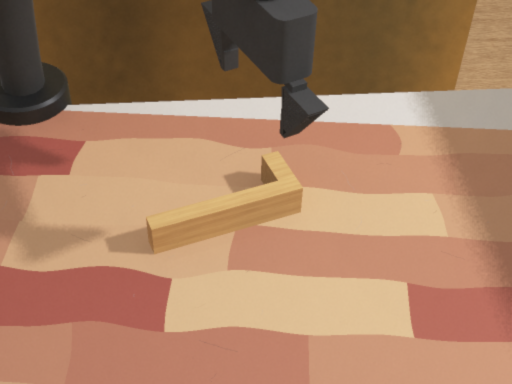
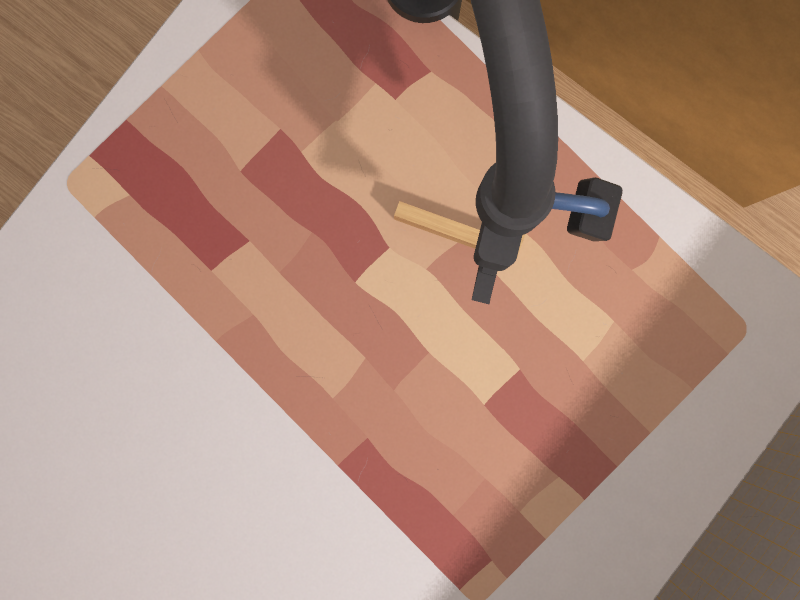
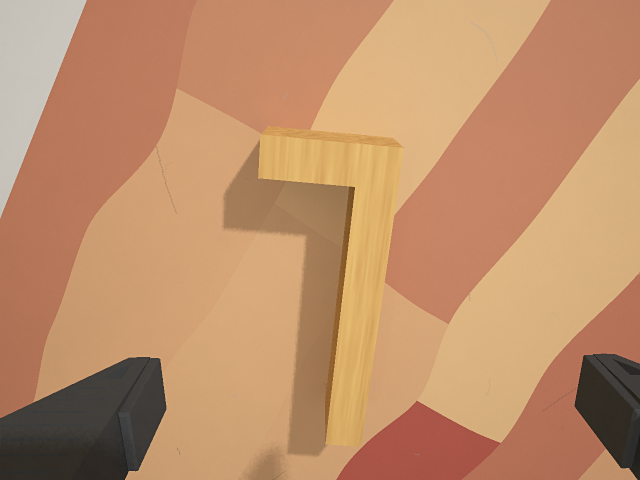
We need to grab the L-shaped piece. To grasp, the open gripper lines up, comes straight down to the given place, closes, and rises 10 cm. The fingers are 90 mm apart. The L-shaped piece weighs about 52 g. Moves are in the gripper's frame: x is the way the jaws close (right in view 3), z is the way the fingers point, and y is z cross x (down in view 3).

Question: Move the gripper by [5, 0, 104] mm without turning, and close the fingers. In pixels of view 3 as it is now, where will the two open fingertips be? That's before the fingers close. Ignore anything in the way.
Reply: [250, 234] and [467, 232]

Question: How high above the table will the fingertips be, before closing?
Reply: 21 mm

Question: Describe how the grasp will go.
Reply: It's held firmly, and lifts cleanly.

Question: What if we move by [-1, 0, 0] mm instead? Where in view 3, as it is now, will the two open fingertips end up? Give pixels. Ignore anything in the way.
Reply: [157, 383] and [571, 380]

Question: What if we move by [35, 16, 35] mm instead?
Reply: [324, 358] and [630, 356]

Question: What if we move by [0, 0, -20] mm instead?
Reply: [131, 447] and [630, 444]

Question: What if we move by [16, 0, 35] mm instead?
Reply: [257, 310] and [575, 308]

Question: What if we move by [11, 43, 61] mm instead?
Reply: [259, 386] and [508, 384]
